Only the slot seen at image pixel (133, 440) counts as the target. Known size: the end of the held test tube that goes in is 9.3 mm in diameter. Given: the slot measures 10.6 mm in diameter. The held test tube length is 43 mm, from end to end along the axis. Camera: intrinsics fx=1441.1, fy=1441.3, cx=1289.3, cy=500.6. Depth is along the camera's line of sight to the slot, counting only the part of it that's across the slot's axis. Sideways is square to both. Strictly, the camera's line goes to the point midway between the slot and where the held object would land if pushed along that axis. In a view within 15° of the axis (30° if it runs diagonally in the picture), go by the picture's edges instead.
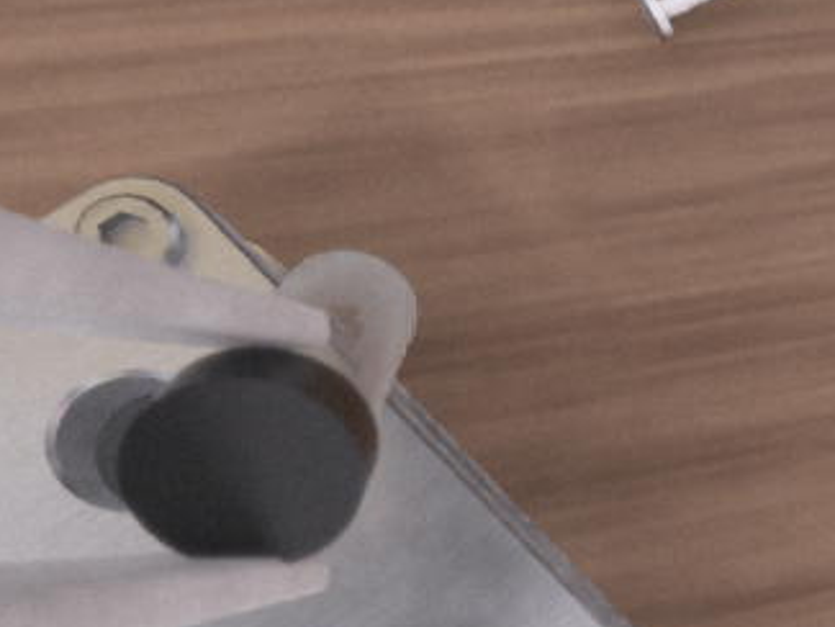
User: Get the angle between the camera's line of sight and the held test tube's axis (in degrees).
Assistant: 15

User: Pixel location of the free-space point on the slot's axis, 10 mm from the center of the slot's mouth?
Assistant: [76, 422]

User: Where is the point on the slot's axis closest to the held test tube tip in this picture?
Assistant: [102, 430]

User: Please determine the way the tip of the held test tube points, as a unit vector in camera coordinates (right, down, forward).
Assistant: [-0.41, -0.33, 0.85]

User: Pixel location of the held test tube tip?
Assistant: [352, 305]

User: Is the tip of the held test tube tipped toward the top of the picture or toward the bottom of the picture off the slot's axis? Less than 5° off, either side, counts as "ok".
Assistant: Up

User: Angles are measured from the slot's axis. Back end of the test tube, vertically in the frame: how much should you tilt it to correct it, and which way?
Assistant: 18°, up

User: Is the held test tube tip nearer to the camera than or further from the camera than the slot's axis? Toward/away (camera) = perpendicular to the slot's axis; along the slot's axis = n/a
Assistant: Nearer

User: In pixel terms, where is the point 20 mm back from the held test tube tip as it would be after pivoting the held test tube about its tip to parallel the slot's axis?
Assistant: [270, 239]

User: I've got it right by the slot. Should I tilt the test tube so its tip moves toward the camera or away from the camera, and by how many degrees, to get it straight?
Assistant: Tip toward the camera, 18°

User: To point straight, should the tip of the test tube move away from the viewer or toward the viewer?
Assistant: toward

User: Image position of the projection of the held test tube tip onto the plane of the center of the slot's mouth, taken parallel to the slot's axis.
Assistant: [370, 320]

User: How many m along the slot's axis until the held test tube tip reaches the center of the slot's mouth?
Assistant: 0.0057 m

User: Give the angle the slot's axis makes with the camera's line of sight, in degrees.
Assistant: 20

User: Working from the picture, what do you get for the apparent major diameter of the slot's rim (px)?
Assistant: 160

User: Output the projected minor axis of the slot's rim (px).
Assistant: 130
